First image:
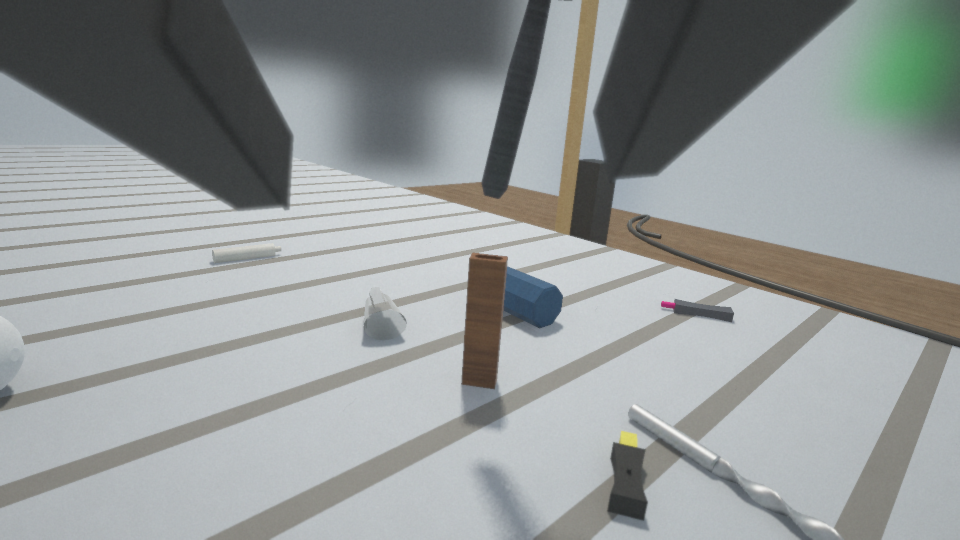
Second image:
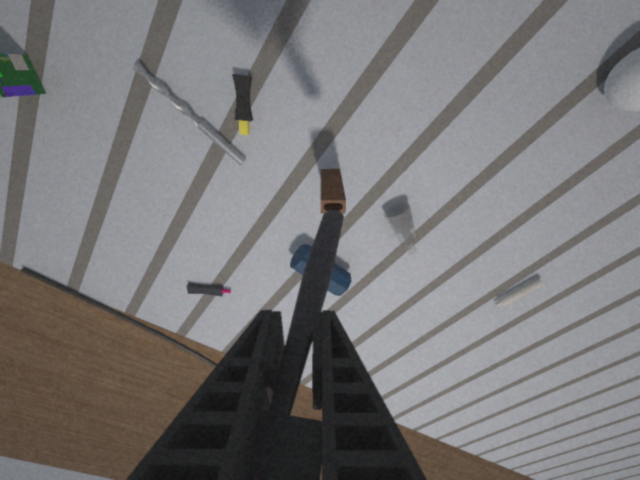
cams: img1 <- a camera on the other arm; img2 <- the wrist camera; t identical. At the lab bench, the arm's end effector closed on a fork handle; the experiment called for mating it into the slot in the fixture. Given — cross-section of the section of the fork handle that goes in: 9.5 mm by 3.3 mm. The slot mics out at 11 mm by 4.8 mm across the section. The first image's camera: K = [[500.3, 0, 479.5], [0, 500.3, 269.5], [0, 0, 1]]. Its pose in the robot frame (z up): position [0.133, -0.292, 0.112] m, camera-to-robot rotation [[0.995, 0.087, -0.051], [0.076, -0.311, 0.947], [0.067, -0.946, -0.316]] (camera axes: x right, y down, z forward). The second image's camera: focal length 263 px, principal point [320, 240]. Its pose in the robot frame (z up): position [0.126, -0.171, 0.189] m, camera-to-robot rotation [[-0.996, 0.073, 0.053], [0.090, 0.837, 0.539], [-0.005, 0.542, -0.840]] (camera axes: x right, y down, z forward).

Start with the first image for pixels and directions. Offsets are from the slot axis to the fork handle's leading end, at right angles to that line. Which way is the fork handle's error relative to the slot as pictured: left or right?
Left
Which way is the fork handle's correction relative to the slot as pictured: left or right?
Right
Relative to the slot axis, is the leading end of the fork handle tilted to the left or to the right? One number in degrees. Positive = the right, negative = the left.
-10
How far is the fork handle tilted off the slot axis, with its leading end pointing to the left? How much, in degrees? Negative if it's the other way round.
10
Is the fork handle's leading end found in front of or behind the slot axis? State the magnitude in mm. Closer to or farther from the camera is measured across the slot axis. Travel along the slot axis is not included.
in front, 10 mm
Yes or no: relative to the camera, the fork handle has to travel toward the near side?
No
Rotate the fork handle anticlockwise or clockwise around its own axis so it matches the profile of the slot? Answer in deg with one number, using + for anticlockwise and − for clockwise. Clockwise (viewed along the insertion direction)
-2
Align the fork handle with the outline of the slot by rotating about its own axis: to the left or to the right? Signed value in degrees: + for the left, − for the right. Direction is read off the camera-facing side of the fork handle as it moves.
2
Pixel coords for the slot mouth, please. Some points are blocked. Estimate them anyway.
[488, 257]
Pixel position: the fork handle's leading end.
[491, 196]
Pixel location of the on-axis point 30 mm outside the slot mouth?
[494, 179]
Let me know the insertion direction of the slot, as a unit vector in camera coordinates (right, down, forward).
[-0.07, 0.95, 0.32]
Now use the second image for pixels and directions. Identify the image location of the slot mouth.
[333, 207]
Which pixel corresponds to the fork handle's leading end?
[334, 212]
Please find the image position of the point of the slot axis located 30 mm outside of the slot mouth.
[335, 235]
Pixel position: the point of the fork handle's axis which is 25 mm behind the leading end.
[326, 242]
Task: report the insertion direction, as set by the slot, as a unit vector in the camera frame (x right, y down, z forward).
[0.01, -0.54, 0.84]
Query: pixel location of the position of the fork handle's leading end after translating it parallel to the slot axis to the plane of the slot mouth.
[332, 190]
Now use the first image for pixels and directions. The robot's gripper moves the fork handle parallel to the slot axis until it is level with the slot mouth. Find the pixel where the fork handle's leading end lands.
[486, 264]
